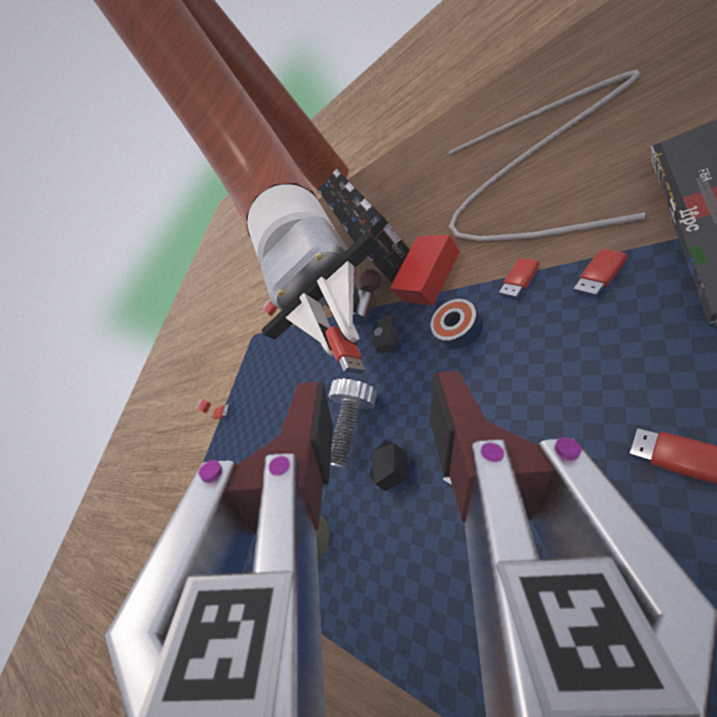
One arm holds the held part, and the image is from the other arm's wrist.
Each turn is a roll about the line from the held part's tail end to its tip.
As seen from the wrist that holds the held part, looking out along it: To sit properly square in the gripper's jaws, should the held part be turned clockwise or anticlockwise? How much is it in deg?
anticlockwise, 14 deg
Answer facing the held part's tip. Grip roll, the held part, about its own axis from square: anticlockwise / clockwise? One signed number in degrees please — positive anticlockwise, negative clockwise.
14
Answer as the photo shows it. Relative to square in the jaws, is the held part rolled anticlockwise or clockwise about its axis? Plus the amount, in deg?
anticlockwise, 14 deg
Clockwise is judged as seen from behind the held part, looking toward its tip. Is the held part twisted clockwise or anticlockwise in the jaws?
clockwise
